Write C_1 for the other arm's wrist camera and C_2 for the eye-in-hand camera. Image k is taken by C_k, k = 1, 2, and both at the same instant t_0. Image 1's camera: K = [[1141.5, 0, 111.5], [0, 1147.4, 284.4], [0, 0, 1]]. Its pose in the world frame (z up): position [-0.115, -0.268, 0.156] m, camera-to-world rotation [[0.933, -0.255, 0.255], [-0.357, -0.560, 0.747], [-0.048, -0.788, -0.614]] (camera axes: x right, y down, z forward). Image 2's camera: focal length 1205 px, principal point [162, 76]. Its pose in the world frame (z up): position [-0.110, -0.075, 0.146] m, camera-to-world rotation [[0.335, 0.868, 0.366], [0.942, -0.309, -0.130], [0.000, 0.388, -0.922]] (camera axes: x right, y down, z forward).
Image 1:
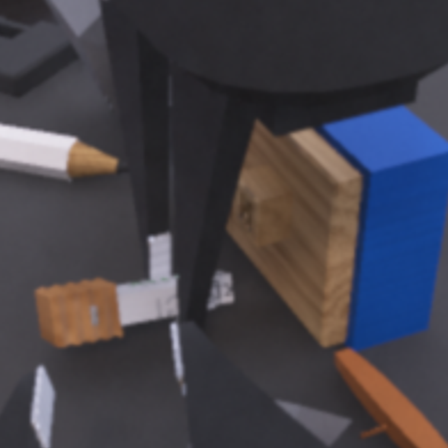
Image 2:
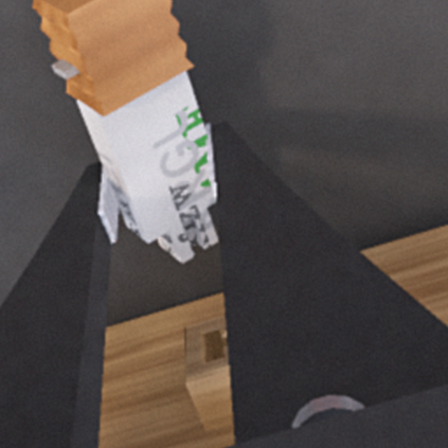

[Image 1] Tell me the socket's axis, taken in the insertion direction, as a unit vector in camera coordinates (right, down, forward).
[0.93, -0.26, 0.25]

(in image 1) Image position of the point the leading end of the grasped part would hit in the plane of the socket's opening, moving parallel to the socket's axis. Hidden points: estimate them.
[248, 279]

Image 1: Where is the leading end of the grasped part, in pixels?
[226, 285]

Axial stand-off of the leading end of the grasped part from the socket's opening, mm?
5.0 mm

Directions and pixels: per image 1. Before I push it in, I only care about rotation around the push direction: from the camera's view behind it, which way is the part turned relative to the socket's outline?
Counterclockwise

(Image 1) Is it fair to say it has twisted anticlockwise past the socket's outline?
Yes

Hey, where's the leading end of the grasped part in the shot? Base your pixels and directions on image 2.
[189, 244]

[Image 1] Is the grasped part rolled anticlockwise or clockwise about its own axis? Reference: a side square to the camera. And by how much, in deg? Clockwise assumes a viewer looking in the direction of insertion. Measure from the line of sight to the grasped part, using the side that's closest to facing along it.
Can't tell exactly from this view: somewhere between 30° clockwise and 9° anticlockwise. I'd look again from closer, or from another side.

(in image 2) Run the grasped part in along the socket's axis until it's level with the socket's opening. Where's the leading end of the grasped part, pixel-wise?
[201, 275]

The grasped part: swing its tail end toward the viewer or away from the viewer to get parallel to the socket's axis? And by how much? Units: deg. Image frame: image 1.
Away, 1°

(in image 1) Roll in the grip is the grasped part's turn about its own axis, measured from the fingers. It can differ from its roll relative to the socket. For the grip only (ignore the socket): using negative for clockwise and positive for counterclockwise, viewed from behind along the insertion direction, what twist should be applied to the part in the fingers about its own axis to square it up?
-29°

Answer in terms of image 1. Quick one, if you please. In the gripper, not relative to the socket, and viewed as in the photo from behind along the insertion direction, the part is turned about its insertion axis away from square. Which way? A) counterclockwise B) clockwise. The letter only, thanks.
A

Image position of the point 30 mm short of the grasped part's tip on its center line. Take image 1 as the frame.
[89, 310]

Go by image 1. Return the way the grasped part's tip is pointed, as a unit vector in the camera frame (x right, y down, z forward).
[0.95, -0.16, 0.28]

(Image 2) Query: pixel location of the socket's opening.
[227, 339]

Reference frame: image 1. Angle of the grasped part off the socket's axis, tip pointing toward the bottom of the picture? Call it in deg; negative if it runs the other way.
+5

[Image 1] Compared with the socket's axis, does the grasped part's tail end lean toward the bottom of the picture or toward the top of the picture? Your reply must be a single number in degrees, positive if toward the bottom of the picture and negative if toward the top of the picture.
-5

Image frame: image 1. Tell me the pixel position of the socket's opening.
[244, 210]

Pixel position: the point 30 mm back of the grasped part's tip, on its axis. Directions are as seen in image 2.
[117, 48]

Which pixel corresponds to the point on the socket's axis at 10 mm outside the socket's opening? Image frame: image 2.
[200, 271]

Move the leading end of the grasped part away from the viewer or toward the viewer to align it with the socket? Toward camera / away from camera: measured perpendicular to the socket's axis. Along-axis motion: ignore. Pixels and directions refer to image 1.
Toward

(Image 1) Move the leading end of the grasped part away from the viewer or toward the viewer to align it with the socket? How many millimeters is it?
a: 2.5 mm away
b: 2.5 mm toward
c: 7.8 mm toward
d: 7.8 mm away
c
